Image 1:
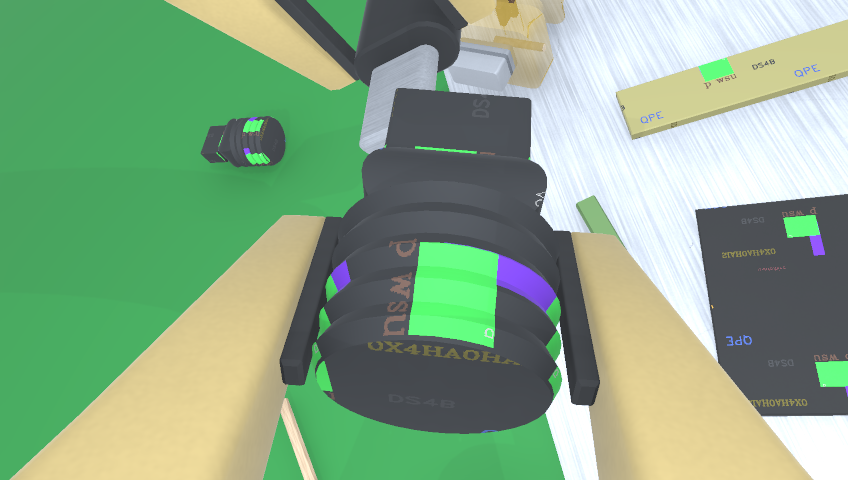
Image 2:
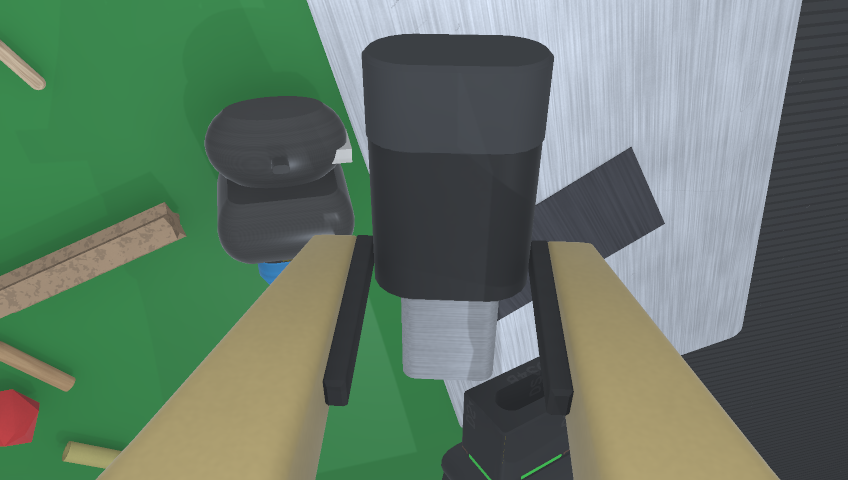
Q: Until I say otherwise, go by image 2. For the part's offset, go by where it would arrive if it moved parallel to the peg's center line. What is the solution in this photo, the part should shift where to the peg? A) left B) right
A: A
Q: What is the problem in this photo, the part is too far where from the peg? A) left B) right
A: B
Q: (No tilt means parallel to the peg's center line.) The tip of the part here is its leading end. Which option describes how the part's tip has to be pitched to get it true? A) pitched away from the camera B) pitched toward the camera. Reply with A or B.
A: B
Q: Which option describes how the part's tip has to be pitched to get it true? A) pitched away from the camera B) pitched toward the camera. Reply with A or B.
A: B
